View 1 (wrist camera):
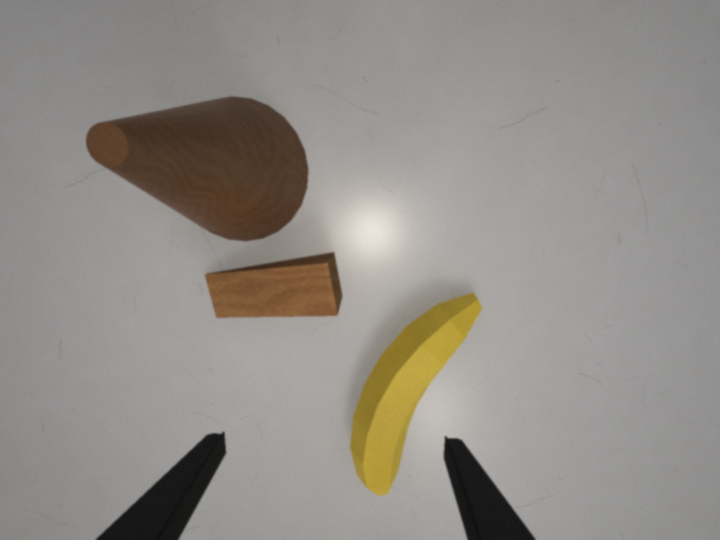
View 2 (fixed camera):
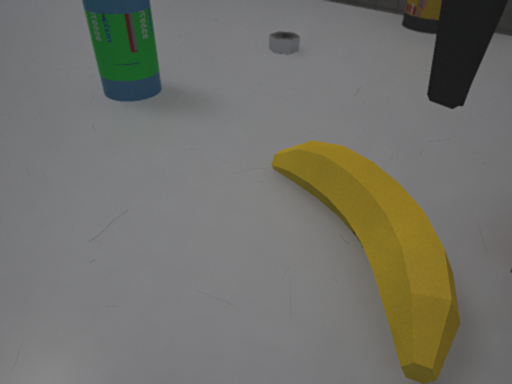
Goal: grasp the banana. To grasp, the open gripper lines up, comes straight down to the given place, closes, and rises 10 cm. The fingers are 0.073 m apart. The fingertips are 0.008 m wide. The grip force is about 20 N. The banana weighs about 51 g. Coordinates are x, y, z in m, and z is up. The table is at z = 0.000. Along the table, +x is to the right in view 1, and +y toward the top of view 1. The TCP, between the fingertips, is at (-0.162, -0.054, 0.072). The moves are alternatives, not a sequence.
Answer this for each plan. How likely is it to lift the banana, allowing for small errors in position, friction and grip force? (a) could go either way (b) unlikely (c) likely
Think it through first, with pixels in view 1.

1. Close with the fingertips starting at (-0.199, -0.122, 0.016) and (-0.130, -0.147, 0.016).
Open fingertips: (277, 482) and (404, 521)
Their height above the table: 0.016 m
Way in: clear.
Between the pads: nothing. They close 0.008 m short of it.
Answer: b

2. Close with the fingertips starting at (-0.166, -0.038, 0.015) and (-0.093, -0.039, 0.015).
Open fingertips: (337, 333) and (488, 335)
Their height above the table: 0.015 m
Way in: clear.
The fingers overlap it by 0.010 m from their tips.
They meet a corner or a slope.
That's too steep for friction to hold.
Answer: b

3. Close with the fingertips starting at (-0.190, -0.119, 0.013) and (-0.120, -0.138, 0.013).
Open fingertips: (294, 472) and (423, 503)
Their height above the table: 0.013 m
Way in: clear.
The fingers overlap it by 0.004 m from their tips.
They meet a corner or a slope.
That's too steep for friction to hold.
Answer: b

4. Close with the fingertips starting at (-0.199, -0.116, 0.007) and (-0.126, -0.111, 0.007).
Open fingertips: (280, 458) and (411, 452)
Their height above the table: 0.007 m
Way in: clear.
The fingers overlap it by 0.017 m from their tips.
Width at the pads: 0.027 m
Once gripped, the pads press on it about 15° from head-on.
Weight: about 51 g
Center of mass: (399, 397), 0.039 m horizontally from the middle of where it's gripped
The pads can hold that.
Answer: c
